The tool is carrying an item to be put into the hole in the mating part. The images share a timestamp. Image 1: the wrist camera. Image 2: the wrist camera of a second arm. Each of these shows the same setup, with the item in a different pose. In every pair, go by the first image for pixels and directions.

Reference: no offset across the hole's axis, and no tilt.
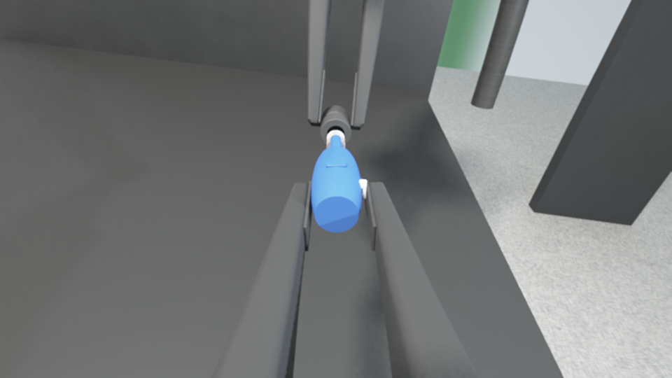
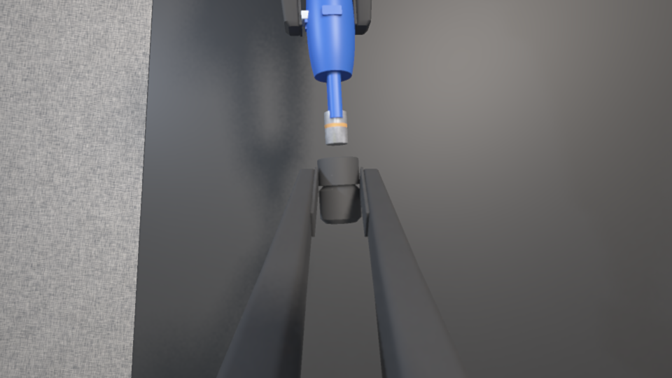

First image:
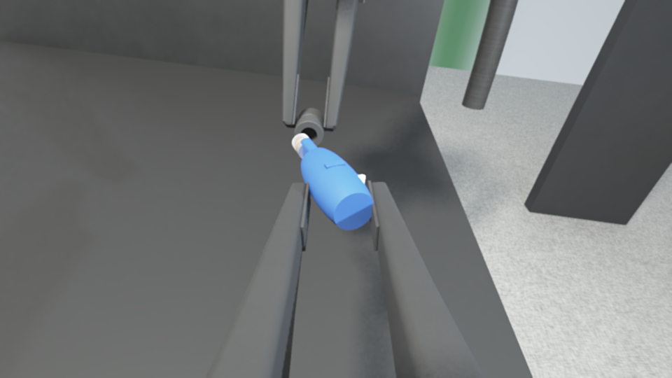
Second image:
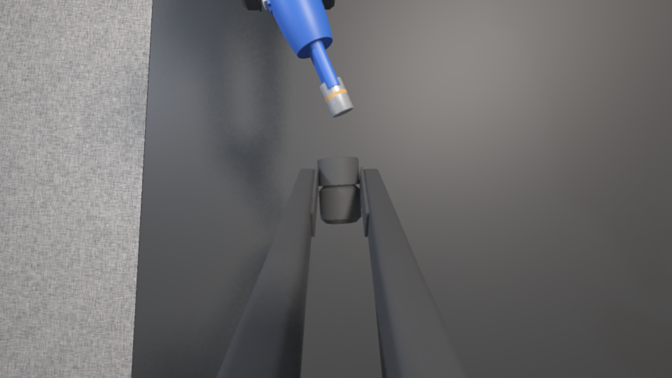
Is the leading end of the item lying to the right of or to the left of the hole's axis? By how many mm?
3.6 mm left
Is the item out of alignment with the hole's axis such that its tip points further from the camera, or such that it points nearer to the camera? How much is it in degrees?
6 degrees further
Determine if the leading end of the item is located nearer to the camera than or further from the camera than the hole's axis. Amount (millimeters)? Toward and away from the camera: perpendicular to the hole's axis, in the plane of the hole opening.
2.8 mm nearer
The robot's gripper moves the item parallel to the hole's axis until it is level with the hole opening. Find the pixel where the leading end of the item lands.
[303, 129]
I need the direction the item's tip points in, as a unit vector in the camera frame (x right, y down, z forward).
[-0.36, -0.47, 0.80]
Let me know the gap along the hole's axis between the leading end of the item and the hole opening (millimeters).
17.6

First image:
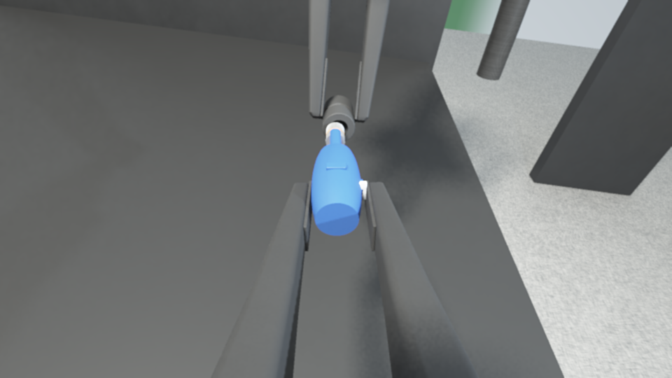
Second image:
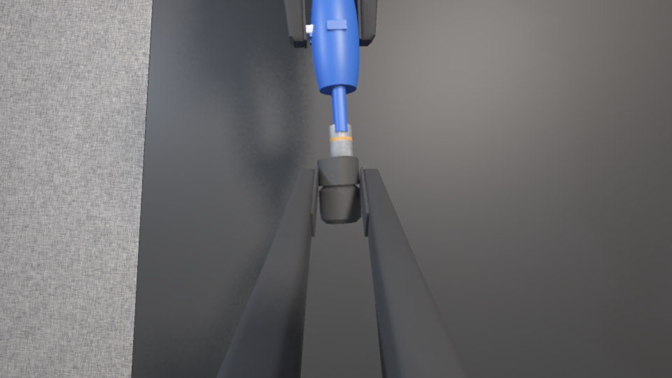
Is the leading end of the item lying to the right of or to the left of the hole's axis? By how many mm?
1.8 mm left
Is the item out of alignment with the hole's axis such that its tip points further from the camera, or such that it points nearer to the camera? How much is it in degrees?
0 degrees
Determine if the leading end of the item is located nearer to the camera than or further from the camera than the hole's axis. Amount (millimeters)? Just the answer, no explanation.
0.6 mm further
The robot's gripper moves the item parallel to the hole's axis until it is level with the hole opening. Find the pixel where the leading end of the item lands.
[335, 129]
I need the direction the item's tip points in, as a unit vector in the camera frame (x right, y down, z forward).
[-0.01, -0.60, 0.80]
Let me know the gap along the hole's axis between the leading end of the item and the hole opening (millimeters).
0.6

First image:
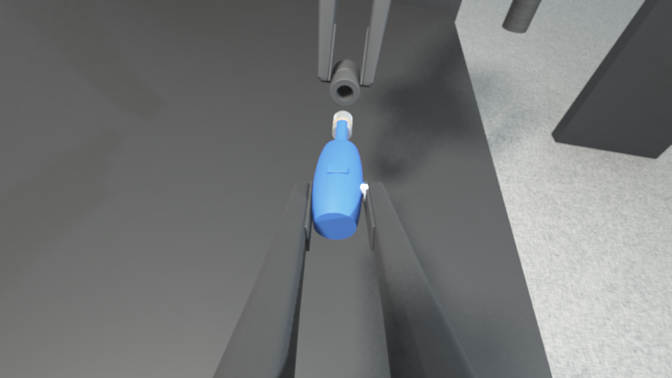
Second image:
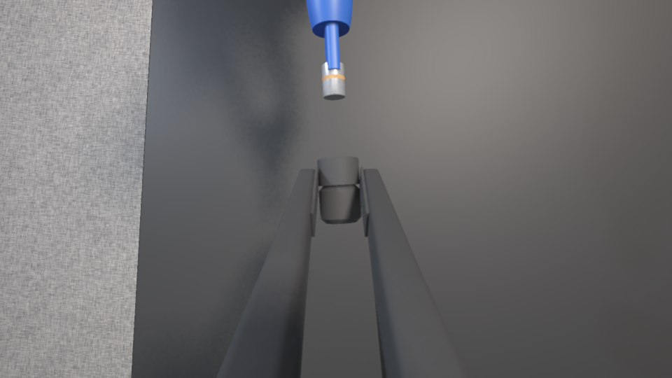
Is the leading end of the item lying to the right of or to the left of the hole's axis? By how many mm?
0.0 mm
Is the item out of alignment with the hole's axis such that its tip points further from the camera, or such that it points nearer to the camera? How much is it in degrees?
0 degrees
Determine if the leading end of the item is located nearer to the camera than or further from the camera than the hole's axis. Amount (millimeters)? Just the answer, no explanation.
0.0 mm
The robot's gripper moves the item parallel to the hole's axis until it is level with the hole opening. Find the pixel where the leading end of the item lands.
[344, 93]
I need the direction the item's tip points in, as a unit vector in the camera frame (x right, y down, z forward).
[0.06, -0.71, 0.70]
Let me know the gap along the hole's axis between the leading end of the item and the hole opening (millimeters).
24.7
